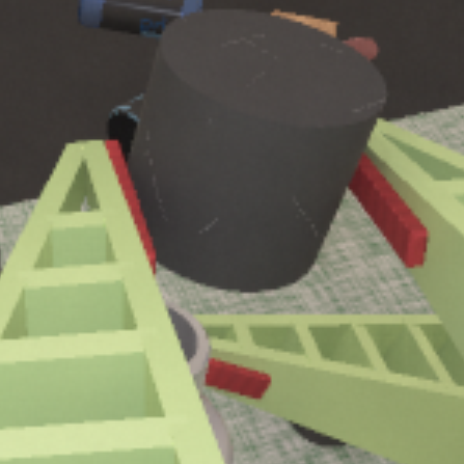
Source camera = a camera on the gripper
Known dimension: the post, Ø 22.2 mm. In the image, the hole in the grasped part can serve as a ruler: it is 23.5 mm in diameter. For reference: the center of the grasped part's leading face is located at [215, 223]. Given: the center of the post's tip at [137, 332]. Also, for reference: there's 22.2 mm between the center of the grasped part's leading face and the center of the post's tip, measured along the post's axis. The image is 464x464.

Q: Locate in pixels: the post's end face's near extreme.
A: [127, 377]
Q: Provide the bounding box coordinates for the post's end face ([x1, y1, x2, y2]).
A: [68, 291, 208, 380]
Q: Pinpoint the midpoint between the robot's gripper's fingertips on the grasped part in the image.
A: [219, 144]
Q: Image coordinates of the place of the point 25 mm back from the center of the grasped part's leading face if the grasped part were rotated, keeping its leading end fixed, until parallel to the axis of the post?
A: [250, 56]
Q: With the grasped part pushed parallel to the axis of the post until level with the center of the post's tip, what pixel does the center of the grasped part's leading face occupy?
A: [189, 348]
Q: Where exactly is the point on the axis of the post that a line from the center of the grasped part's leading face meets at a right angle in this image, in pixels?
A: [159, 209]
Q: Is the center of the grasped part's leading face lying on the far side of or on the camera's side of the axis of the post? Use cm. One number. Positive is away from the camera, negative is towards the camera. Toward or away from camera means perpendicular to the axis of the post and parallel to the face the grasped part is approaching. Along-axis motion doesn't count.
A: -0.09
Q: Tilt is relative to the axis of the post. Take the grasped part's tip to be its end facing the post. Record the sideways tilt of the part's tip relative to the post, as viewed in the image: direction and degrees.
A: Left, 5.6°
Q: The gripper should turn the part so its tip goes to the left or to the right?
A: So the tip goes to the right.
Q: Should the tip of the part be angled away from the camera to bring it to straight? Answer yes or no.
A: no
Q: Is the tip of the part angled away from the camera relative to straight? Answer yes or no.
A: yes
